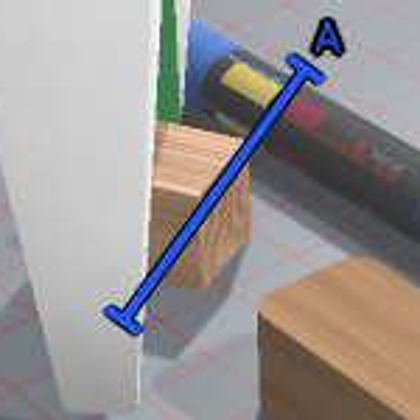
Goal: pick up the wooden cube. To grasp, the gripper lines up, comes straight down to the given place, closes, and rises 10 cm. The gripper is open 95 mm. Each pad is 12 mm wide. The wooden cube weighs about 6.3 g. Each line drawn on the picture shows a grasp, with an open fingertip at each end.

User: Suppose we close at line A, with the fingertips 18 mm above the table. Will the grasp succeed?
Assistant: Yes
